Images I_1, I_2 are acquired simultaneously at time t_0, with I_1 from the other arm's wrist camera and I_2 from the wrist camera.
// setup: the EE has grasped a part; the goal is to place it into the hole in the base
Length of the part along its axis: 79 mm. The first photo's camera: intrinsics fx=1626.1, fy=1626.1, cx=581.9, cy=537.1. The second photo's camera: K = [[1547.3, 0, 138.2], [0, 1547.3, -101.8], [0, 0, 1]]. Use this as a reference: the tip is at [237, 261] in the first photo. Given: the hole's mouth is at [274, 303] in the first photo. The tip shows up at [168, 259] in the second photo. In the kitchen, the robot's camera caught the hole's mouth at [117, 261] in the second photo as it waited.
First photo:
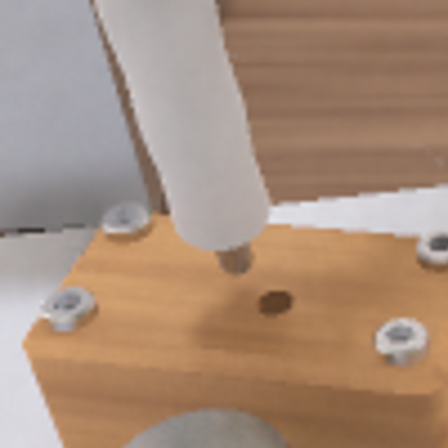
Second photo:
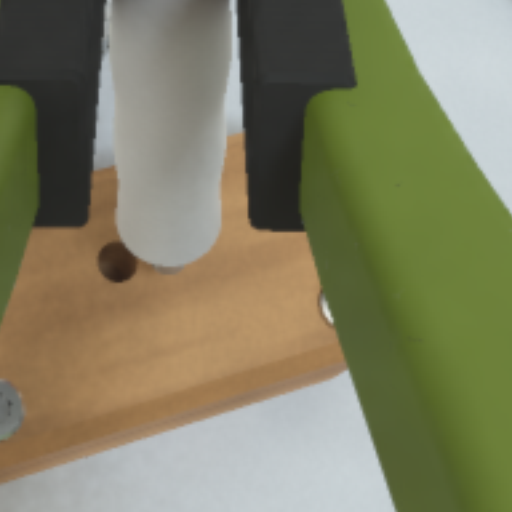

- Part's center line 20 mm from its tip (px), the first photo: [201, 147]
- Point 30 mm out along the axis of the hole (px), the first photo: [218, 74]
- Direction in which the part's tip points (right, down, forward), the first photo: [0.00, 0.46, 0.89]
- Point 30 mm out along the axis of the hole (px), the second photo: [172, 182]
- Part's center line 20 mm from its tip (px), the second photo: [169, 165]
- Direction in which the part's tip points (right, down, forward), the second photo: [0.01, 0.64, 0.77]
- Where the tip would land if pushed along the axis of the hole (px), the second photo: [161, 268]
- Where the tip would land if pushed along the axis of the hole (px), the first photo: [244, 289]

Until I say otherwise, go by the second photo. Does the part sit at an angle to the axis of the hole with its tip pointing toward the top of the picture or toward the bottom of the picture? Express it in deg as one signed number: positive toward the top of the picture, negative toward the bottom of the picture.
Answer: -12

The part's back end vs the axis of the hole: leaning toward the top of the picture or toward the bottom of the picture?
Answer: Up

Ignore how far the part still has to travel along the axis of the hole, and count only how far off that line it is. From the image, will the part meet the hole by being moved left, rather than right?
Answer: Yes

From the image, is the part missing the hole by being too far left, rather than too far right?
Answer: No

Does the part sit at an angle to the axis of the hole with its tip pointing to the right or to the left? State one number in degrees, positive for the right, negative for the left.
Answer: +11

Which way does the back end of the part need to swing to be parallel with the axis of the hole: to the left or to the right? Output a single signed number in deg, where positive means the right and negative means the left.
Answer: +11
